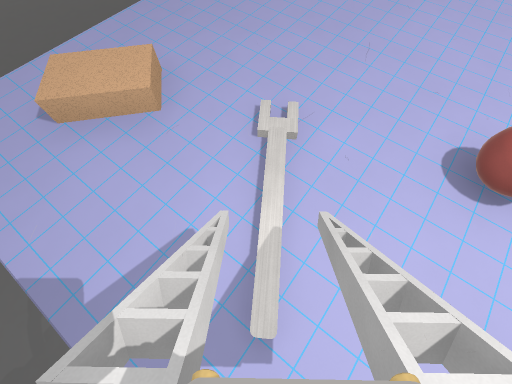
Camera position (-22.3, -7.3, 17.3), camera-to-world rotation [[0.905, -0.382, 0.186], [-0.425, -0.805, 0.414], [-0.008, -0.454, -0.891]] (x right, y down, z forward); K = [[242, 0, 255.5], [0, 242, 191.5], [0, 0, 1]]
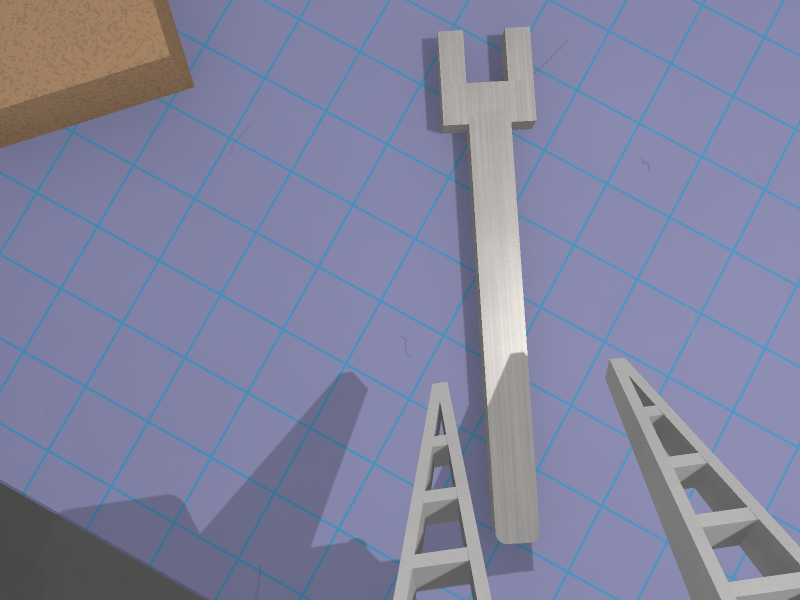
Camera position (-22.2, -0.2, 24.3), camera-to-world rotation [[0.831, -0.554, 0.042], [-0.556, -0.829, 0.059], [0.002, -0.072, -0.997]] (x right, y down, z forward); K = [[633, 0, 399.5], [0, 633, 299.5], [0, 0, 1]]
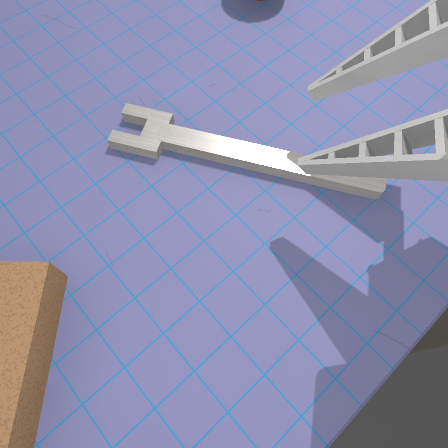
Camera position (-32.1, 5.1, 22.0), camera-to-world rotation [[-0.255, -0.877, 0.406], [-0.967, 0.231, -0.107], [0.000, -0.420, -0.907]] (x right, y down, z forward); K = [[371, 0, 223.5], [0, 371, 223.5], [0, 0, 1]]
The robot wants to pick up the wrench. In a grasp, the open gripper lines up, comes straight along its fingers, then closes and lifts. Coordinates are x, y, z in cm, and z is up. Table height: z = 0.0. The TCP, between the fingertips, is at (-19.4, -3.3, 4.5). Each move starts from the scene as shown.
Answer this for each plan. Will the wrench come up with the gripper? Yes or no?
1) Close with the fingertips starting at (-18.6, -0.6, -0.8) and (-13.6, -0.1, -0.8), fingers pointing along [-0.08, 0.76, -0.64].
No
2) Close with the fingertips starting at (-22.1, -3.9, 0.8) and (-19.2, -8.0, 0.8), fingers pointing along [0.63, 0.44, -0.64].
No
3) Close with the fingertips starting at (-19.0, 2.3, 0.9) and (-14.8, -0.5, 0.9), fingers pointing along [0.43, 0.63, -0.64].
Yes
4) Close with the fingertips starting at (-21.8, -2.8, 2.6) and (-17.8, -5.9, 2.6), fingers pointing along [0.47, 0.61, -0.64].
No
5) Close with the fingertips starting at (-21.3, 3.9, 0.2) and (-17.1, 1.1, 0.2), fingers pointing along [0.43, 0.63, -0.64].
No
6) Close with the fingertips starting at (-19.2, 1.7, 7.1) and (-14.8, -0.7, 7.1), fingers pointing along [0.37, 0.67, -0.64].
No
